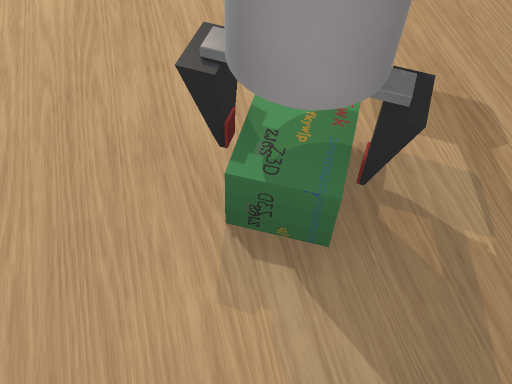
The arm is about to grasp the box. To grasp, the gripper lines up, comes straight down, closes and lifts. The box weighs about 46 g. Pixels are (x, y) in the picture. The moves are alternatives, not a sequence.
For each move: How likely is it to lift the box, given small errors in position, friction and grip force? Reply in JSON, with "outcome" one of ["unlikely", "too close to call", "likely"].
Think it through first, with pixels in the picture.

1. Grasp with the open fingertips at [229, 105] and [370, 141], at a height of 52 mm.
Way in: clear.
Between the pads: nothing. They close 10 mm short of it.
Answer: {"outcome": "unlikely"}

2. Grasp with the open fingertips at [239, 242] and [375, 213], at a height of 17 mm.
Way in: clear.
The fingers overlap it by 25 mm from their tips.
They meet a corner or a slope.
That's too steep for friction to hold.
Answer: {"outcome": "unlikely"}

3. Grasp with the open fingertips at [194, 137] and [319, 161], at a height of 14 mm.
Way in: a finger hits the box at [329, 118].
Answer: {"outcome": "unlikely"}
